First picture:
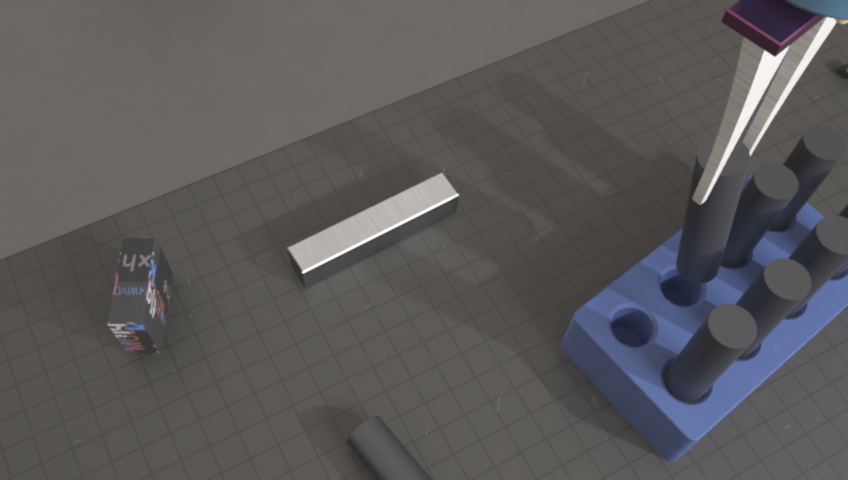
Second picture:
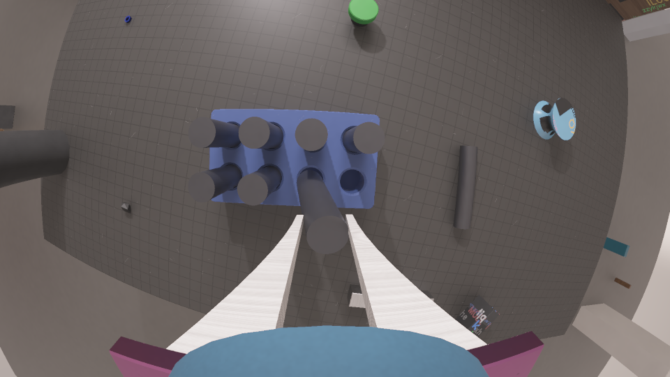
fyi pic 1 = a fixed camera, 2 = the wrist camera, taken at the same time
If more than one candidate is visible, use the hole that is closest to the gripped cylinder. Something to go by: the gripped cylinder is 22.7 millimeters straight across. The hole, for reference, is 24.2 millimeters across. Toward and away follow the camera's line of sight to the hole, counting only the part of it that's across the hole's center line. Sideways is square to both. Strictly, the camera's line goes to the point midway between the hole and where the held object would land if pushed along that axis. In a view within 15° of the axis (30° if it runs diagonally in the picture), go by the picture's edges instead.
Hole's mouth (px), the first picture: [682, 285]
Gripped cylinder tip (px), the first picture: [697, 265]
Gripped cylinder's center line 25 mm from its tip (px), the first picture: [703, 241]
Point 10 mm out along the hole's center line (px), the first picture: [687, 277]
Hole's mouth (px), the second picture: [310, 179]
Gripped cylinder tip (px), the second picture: [309, 182]
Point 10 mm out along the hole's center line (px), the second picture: [310, 181]
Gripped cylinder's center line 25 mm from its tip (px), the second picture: [312, 191]
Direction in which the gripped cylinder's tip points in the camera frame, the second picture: [-0.19, -0.30, 0.94]
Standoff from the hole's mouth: 24.8 mm
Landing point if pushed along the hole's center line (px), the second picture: [310, 179]
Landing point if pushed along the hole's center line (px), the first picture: [684, 285]
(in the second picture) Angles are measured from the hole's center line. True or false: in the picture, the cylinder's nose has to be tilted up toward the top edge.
False
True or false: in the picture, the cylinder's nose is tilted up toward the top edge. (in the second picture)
True
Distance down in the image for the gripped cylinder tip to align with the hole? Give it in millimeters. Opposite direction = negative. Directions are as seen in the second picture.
0.6
